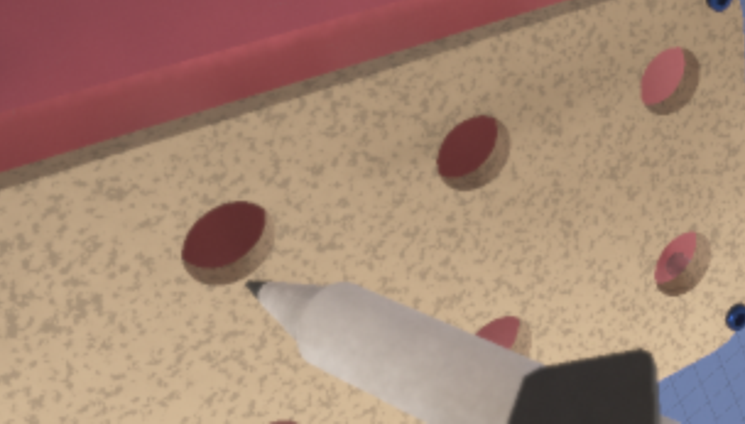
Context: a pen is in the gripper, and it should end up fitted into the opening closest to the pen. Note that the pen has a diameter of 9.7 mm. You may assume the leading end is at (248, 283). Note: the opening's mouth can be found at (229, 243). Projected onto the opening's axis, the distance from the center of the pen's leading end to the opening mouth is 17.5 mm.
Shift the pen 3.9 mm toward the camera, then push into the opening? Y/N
No. That move goes the wrong way. Tilt the pen's rear end 19 degrees left, pivoting on its leading end. Move the pen 3.9 mm away from the camera. Then push it straight in.
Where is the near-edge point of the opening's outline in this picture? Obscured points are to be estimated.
(211, 209)
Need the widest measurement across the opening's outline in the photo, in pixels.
101 px
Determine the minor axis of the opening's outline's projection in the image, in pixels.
76 px
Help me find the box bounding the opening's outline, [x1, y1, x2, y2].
[181, 201, 275, 285]
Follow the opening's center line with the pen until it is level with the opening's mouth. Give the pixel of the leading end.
(216, 223)
